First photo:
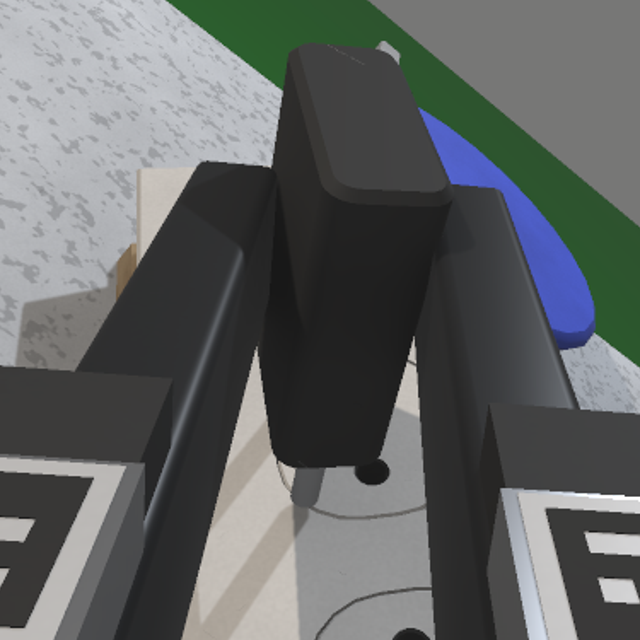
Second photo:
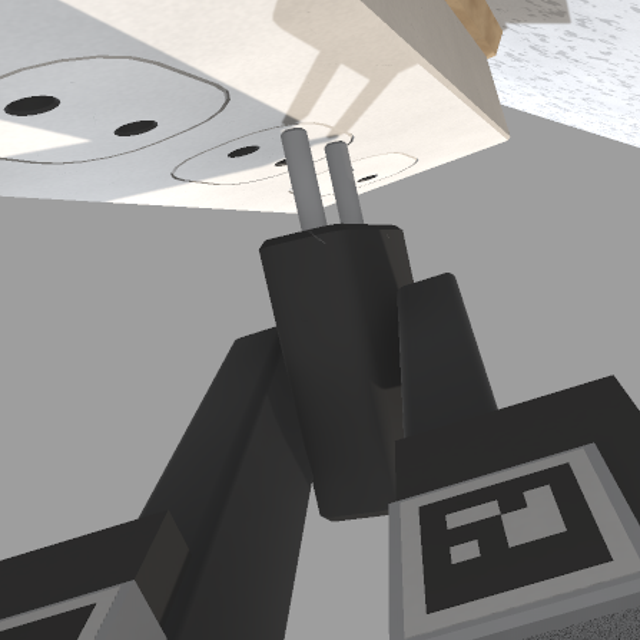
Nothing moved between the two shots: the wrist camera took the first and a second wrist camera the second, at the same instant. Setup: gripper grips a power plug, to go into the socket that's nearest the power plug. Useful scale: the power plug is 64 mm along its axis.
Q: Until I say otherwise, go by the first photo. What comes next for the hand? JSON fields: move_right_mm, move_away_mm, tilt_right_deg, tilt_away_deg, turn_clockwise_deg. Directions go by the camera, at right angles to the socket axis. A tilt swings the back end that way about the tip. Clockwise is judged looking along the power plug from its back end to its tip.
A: {"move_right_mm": 10.5, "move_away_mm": 7.0, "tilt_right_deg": -6, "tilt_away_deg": -1, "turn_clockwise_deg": 1}
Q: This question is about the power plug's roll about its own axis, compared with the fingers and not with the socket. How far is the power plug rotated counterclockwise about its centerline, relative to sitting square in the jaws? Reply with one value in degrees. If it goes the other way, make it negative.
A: 13
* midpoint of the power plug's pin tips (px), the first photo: [295, 450]
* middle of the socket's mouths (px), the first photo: [361, 426]
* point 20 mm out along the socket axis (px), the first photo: [371, 341]
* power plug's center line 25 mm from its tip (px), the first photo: [319, 338]
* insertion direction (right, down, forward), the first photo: [-0.12, 0.79, 0.60]
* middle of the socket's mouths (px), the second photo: [267, 156]
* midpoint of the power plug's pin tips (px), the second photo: [315, 137]
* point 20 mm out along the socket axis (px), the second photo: [300, 259]
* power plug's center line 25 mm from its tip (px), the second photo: [345, 275]
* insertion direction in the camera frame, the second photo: [-0.30, -0.95, -0.07]
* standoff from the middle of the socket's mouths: 1.0 mm
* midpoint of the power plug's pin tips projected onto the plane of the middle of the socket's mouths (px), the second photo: [313, 131]
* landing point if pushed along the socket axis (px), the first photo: [295, 454]
